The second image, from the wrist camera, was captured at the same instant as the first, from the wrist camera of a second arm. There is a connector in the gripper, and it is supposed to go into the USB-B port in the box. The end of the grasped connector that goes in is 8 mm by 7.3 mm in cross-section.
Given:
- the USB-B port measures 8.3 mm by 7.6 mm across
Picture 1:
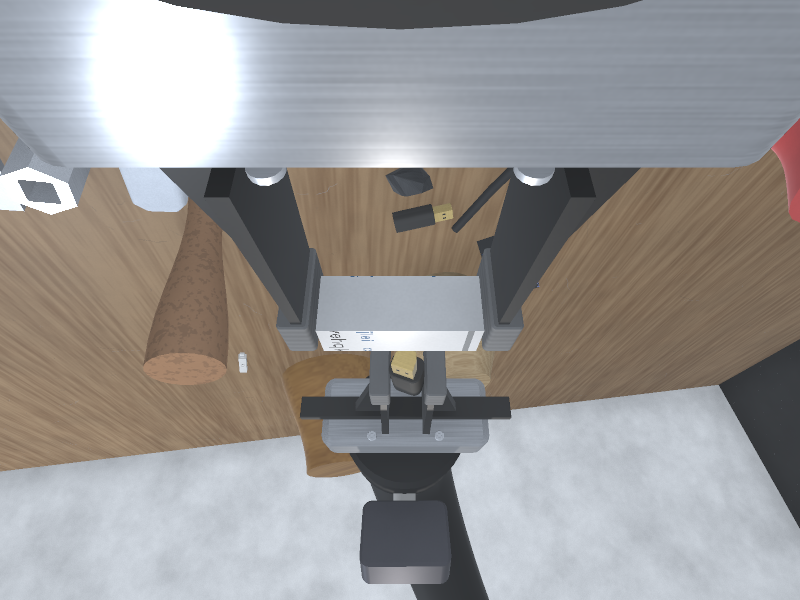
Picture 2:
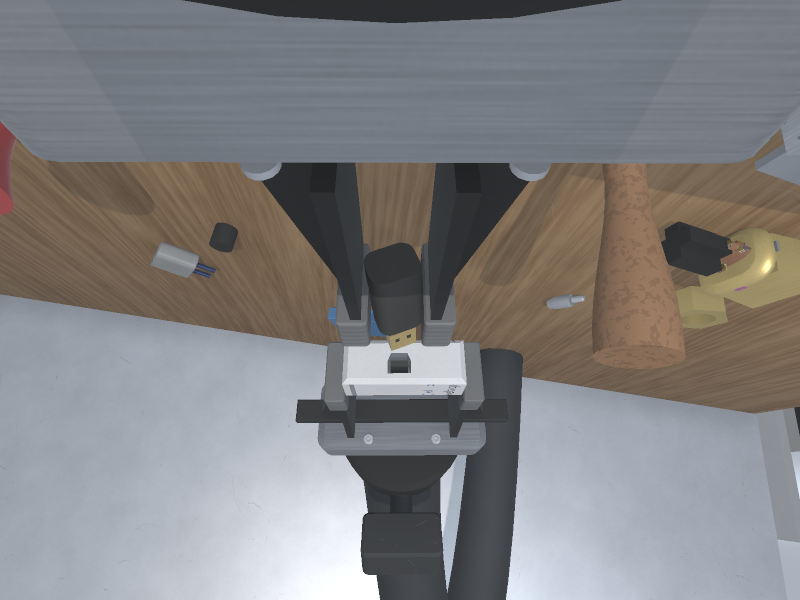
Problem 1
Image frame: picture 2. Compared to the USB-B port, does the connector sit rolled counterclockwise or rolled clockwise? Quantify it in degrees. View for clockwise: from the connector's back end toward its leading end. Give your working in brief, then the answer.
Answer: Across its leading end, its midline runs from (387, 341) to (411, 332)
Matched to the USB-B port, that would run from (386, 337) to (412, 336)
So it's rolled about 20° counterclockwise
Answer: Counterclockwise, 20°

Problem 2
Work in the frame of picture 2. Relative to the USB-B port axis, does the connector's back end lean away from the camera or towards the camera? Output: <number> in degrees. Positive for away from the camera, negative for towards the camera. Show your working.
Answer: If it were straight, the connector would be seen about 22° from end-on
It's seen about 27° from end-on
Its back end leans 27 - 22 = 5° away from the camera, so its leading end points towards the camera
Answer: 5

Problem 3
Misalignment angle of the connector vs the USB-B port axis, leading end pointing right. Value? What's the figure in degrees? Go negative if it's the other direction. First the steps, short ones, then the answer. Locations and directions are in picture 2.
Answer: Leading end at (399, 336)
30 mm back along its center line: (393, 281)
If it were straight, that would be at (400, 290)
The difference has a component of 6.8 px left
At about 4.05 px/mm, that's 6.8 / 4.05 = 1.7 mm
Its back end leans asin(1.7 / 30) = 3° that way, so its leading end points right
Answer: 3

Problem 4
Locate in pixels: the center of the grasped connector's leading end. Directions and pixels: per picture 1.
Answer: (405, 358)

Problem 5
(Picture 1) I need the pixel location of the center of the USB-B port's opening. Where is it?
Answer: (406, 330)

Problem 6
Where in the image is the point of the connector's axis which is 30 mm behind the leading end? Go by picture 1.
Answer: (408, 377)

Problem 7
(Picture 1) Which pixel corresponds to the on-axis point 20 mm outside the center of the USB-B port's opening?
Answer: (405, 353)

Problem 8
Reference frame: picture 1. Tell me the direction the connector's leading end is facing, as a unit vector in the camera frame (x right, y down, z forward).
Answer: [-0.05, -0.39, -0.92]

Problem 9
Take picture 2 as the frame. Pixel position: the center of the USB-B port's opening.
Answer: (399, 362)

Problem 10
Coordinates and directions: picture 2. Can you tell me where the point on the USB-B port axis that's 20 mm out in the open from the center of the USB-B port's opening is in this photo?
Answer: (399, 342)

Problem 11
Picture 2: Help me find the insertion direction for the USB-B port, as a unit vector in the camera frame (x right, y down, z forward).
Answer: [-0.01, 0.46, 0.89]

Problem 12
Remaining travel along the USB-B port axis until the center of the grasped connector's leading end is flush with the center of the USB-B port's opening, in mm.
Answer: 24.3 mm

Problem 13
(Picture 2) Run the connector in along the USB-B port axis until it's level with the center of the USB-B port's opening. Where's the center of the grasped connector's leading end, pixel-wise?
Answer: (399, 362)

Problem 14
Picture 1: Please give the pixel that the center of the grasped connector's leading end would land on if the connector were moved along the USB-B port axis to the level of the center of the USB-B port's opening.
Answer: (405, 330)

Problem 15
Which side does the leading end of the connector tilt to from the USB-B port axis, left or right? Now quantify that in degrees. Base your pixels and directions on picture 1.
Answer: Left, 3°

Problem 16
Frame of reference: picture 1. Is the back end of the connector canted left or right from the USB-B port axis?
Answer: Right

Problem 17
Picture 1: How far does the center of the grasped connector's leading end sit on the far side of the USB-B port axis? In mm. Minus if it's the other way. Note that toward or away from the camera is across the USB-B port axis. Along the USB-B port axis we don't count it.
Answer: 0.0

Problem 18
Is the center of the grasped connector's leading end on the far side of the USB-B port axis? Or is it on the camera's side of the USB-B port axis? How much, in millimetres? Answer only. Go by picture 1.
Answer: 0.0 mm
